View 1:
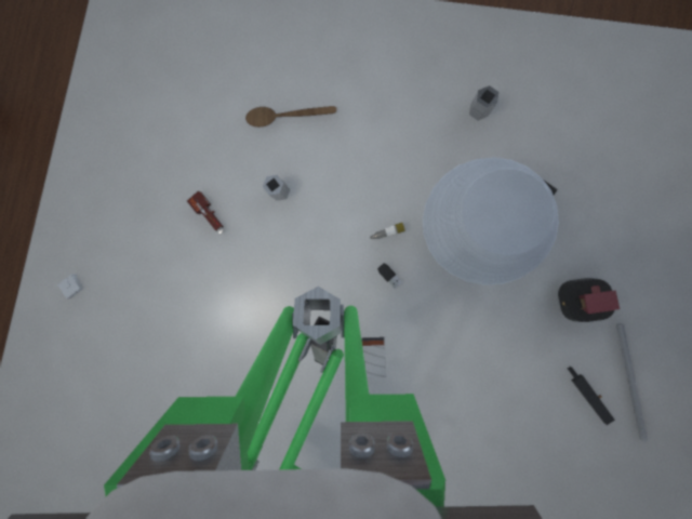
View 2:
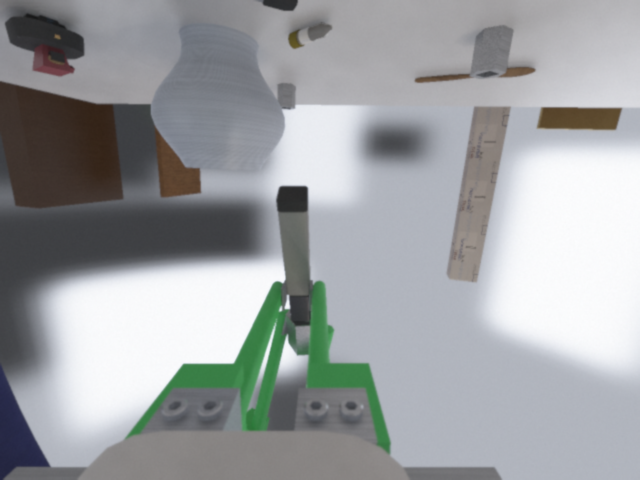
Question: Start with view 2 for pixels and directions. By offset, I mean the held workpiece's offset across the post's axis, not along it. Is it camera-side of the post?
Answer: No.
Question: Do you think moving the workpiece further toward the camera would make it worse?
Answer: No
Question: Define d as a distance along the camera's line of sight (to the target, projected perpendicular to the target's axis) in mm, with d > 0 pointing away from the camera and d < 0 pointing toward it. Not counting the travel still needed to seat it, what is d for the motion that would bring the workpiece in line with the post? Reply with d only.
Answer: -2.6
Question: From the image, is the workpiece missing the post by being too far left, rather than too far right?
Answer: No
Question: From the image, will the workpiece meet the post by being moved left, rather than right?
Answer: Yes
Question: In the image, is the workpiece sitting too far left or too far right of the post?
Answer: Right
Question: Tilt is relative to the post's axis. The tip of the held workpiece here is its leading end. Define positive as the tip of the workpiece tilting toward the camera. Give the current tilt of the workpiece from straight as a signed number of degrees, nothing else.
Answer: -7
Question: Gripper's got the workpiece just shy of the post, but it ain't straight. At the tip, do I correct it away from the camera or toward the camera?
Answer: Toward
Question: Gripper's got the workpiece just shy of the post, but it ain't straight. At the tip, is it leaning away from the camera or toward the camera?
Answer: Away
